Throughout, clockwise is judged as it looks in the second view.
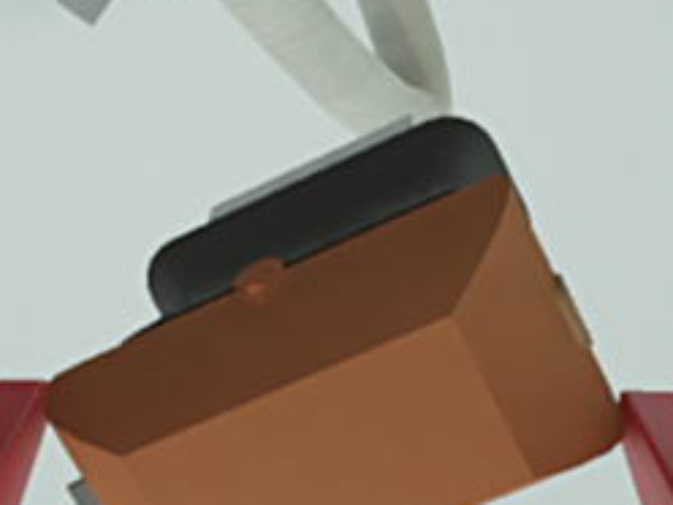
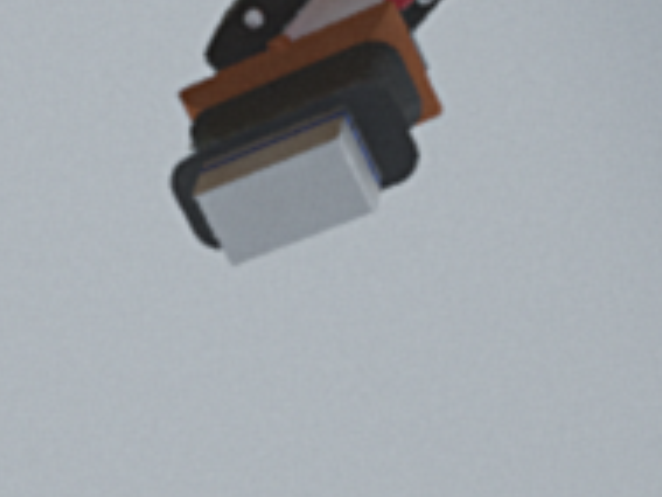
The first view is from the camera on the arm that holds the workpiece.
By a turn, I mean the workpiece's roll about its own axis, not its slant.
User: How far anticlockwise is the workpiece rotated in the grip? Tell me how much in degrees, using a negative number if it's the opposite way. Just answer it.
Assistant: -27

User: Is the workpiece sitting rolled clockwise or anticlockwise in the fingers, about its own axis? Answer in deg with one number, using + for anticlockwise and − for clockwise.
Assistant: -27
